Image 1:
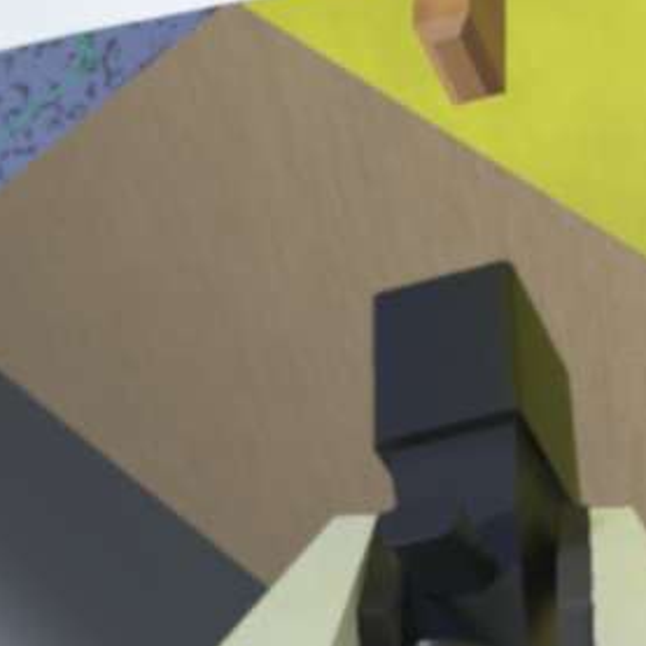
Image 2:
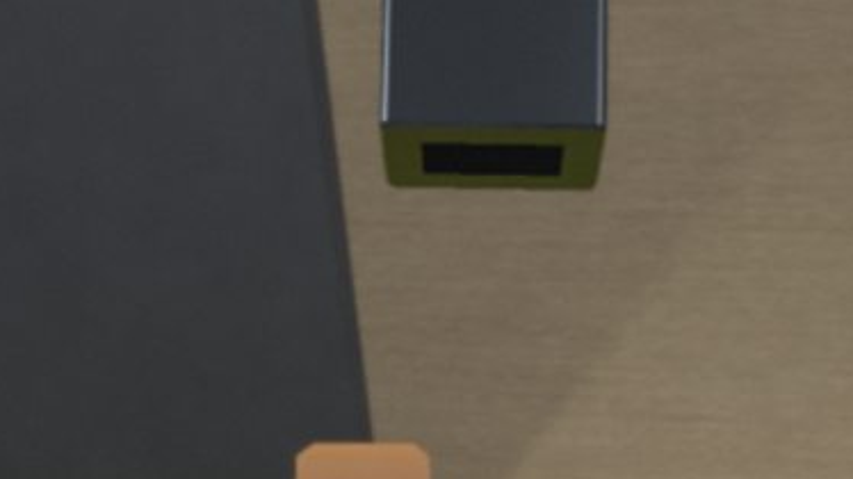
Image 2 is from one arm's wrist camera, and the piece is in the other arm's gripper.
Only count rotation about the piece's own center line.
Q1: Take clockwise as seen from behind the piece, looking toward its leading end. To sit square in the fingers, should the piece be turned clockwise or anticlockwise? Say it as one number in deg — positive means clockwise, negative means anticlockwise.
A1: 16.0
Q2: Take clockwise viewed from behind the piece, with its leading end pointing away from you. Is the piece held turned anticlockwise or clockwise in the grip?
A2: Anticlockwise
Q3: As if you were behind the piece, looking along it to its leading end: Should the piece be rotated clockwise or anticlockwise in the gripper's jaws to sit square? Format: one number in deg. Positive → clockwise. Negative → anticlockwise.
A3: 16.0
